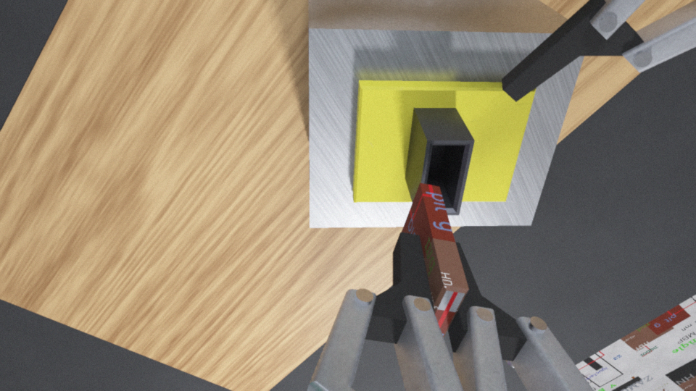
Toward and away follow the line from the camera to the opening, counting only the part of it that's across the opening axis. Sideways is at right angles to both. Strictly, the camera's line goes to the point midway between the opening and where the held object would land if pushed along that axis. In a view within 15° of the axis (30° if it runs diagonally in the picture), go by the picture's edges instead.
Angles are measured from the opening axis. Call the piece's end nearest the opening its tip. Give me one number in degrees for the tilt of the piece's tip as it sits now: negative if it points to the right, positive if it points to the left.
-3°
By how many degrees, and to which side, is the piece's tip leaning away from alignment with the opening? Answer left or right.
3 degrees, right
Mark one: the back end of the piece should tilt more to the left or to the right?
right
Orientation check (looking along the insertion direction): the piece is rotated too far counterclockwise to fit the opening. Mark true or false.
False
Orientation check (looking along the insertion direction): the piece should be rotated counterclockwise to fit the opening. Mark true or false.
True
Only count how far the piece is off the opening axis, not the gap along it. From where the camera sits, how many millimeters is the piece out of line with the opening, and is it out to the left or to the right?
11.5 mm, to the left
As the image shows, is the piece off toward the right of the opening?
No
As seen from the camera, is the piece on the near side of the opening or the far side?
far
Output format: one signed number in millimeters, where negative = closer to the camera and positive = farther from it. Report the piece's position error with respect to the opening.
4.1
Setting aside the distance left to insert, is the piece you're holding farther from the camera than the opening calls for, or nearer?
Farther
